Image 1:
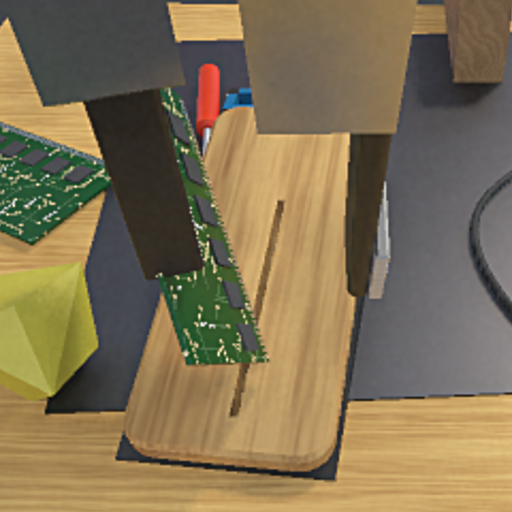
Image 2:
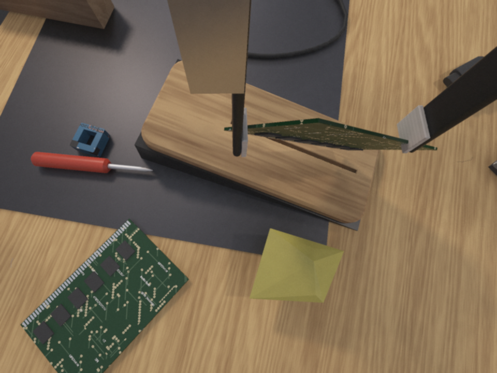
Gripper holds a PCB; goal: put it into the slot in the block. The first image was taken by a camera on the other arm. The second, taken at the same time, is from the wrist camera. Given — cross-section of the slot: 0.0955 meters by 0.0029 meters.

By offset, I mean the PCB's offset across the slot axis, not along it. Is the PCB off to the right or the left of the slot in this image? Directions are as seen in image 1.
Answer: The left

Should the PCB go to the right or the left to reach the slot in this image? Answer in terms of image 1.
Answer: The right

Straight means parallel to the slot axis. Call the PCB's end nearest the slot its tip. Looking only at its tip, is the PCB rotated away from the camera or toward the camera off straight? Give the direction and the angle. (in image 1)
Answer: Away from the camera, 28°

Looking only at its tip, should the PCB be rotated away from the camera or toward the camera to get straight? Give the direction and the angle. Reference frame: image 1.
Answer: Toward the camera, 28°

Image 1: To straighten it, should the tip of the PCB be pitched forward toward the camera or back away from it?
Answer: The tip should be pitched forward toward the camera.

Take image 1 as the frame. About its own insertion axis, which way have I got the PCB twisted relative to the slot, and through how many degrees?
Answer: Counterclockwise, through 22 degrees.

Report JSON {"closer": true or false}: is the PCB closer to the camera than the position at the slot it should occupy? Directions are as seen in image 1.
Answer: {"closer": false}

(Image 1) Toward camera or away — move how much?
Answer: 11.4 mm toward the camera.

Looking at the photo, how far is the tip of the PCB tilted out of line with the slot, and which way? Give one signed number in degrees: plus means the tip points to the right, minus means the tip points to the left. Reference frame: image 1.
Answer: 18°

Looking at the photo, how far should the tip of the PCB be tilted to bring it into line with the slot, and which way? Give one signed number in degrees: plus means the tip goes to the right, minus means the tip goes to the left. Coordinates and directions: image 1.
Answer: -18°

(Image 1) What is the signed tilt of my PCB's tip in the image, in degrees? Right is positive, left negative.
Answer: 18°
